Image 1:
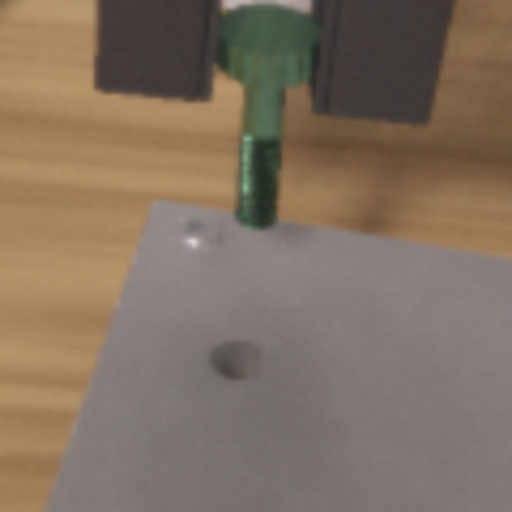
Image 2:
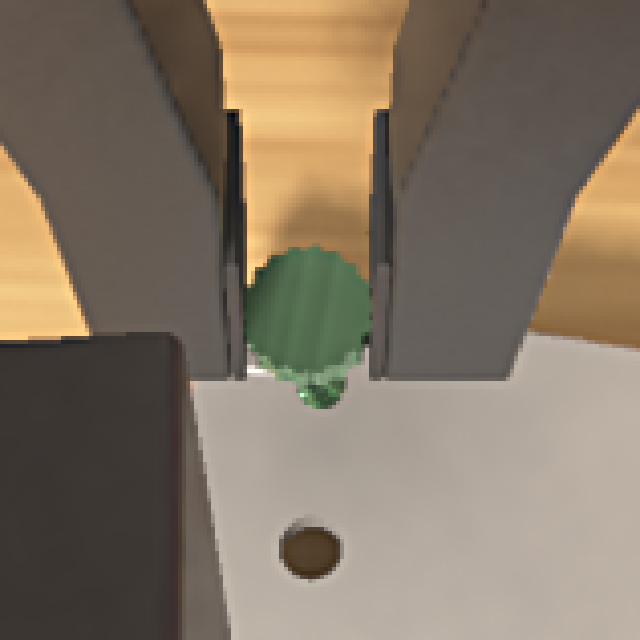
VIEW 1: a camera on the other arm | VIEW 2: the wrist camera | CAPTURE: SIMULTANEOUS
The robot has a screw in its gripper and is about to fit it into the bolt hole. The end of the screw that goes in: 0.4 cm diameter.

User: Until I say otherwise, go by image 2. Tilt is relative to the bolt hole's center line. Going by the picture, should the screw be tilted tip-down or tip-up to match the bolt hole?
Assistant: tip-up

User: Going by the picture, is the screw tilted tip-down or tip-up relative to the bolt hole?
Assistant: tip-down

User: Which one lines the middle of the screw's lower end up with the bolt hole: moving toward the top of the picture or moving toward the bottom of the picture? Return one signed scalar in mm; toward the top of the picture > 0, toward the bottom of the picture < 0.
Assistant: -12.2

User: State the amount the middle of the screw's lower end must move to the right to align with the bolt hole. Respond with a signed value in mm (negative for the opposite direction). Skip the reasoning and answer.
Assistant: -1.3

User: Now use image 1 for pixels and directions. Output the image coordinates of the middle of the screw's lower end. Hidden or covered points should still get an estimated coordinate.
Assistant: (256, 219)

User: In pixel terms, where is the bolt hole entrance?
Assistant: (239, 360)

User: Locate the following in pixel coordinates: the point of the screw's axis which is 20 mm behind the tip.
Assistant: (268, 31)

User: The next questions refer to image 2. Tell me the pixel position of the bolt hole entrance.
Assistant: (310, 548)

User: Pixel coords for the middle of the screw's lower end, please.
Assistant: (322, 386)

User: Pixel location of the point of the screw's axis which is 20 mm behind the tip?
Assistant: (307, 310)

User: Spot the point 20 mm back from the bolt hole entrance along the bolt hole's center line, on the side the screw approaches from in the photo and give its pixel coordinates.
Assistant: (294, 502)

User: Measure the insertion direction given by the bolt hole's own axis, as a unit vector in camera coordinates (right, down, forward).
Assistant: [0.06, 0.13, 0.99]

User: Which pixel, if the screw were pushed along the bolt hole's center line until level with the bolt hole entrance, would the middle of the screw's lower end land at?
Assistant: (326, 404)

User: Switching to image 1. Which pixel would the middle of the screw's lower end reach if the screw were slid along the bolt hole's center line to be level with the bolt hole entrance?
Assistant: (252, 273)

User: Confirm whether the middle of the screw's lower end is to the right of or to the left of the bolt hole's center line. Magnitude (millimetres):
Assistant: Right, 0.6 mm

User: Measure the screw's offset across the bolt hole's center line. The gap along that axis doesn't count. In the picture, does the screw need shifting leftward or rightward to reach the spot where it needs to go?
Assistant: It needs shifting leftward.
